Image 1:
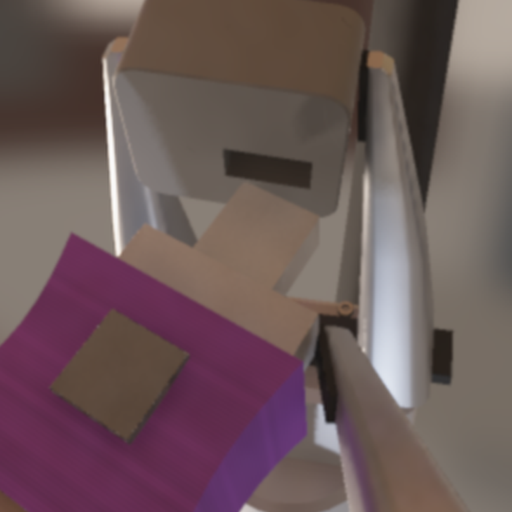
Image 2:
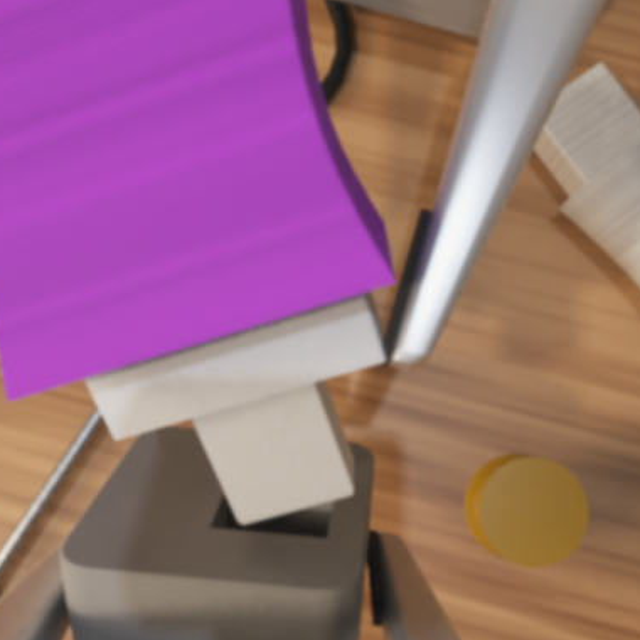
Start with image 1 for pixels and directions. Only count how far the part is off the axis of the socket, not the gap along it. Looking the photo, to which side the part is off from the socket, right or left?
Right
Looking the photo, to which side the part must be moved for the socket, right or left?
Left
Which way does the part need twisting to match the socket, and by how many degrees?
Clockwise, 4°
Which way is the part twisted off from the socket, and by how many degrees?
Counterclockwise, 4°
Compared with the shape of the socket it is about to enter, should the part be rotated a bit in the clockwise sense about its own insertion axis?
Yes
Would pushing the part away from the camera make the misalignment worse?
Yes
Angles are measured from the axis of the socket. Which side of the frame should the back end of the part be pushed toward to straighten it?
Right
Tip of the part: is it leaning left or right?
Right.
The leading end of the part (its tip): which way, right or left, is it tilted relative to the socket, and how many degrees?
Right, 21°
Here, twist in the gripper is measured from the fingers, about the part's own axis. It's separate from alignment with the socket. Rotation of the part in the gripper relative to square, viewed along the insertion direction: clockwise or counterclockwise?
Counterclockwise
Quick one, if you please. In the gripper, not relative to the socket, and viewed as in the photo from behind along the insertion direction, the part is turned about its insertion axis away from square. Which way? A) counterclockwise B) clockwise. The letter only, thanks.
A
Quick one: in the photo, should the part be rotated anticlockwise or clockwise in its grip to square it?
It should be rotated clockwise in its grip.
